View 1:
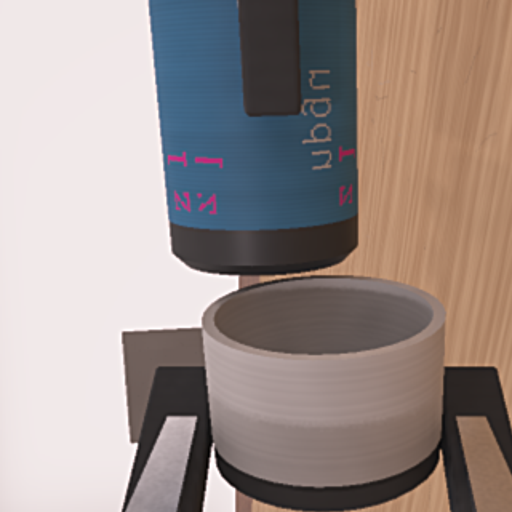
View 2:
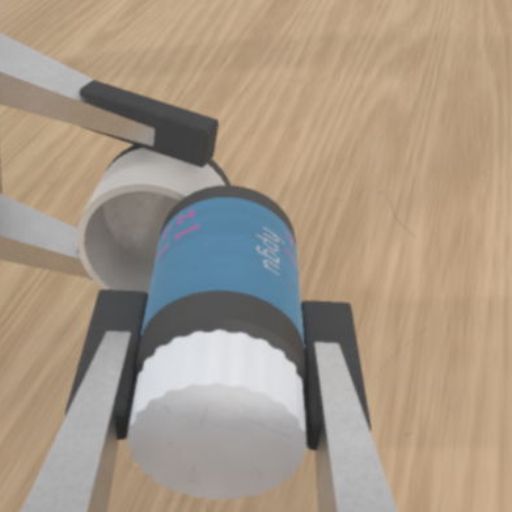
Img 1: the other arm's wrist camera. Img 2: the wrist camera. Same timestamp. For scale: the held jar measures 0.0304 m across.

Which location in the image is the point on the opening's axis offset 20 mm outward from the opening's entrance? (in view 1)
(319, 173)
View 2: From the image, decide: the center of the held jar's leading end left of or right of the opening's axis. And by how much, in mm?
Right, 16 mm
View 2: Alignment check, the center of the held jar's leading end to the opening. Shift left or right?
Left
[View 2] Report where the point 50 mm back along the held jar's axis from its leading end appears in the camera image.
(219, 400)
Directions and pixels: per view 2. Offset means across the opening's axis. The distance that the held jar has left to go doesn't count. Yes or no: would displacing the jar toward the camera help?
No
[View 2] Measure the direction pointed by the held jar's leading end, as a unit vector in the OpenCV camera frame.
[0.03, -0.65, 0.76]
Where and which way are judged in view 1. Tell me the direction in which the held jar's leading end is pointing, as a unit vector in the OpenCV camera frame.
[0.02, 0.93, 0.38]
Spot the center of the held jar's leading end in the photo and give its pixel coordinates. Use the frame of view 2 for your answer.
(227, 240)
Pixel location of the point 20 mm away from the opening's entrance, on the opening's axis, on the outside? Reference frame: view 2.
(132, 302)
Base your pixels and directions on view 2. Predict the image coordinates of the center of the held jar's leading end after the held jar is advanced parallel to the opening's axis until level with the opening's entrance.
(229, 233)
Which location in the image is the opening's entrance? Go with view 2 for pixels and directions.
(150, 252)
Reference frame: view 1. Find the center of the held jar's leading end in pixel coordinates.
(265, 258)
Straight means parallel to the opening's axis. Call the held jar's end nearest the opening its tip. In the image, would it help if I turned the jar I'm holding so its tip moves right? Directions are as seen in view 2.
Yes
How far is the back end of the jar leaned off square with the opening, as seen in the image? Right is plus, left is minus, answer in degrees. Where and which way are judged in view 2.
5°
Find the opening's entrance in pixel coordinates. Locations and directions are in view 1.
(323, 312)
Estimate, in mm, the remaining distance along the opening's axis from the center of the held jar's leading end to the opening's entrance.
3 mm
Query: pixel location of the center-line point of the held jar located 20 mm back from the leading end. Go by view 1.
(259, 130)
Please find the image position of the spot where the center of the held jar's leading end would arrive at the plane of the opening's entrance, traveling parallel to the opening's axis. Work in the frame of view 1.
(267, 276)
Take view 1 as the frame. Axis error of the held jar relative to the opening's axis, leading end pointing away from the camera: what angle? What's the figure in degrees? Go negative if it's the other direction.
-5
